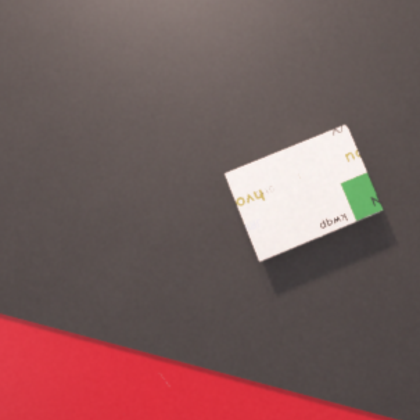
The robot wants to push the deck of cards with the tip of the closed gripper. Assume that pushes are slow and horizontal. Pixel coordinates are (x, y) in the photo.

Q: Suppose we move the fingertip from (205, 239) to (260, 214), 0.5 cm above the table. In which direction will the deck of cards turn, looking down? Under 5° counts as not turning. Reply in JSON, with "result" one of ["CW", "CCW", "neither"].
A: {"result": "neither"}
